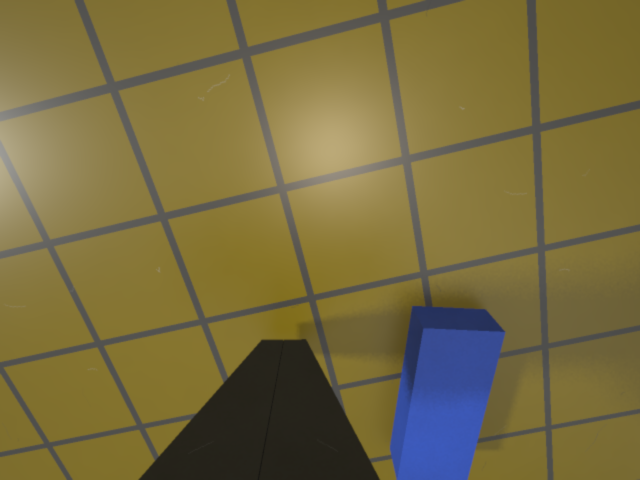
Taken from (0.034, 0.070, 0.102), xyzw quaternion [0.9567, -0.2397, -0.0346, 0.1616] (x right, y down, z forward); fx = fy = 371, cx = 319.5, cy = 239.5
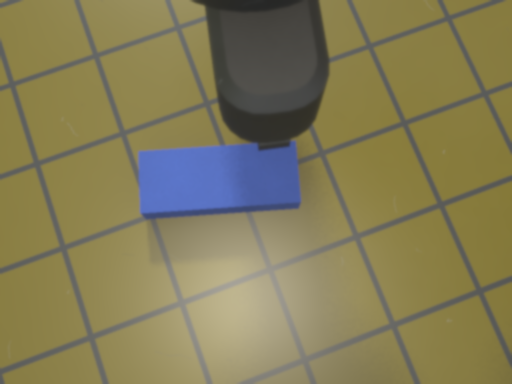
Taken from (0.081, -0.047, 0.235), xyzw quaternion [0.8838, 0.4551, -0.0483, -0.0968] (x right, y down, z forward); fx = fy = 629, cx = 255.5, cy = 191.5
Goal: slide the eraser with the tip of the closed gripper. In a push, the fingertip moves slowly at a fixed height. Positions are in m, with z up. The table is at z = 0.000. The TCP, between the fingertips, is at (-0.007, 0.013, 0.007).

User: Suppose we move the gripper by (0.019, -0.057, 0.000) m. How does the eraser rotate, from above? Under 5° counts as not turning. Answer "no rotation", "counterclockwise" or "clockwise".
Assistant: counterclockwise

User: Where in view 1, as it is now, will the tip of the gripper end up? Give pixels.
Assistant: (418, 455)

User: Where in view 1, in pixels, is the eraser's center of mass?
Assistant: (440, 397)

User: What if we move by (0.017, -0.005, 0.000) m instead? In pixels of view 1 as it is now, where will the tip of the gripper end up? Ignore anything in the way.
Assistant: (343, 342)

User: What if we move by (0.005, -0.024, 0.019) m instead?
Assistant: (339, 458)
